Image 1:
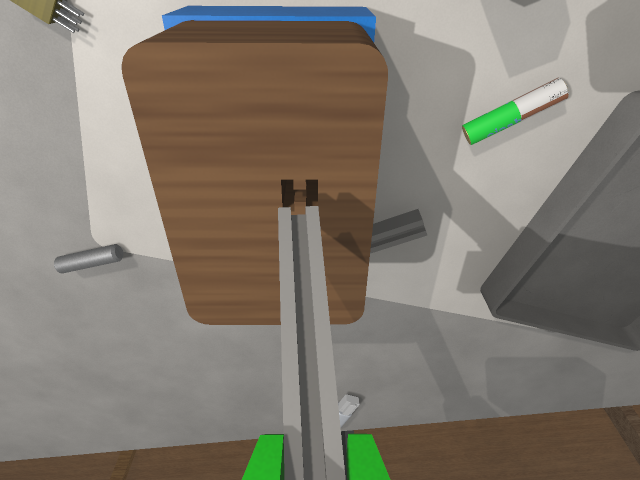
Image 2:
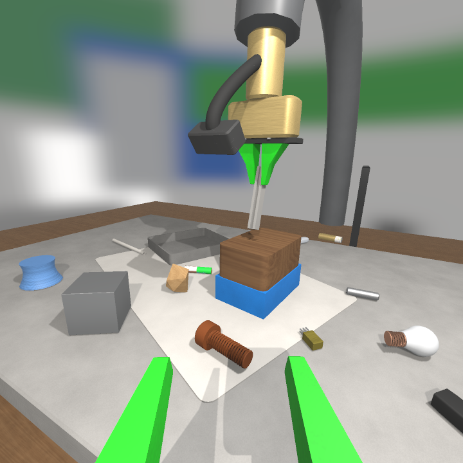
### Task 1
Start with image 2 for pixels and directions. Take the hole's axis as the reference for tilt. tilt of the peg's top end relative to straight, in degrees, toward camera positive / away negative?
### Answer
-19°

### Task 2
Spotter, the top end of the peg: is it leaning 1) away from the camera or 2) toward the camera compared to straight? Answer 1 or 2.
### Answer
1

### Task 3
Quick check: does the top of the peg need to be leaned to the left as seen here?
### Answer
Yes.

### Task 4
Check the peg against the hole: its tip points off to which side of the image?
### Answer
Left

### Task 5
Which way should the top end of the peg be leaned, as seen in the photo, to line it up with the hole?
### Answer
Left
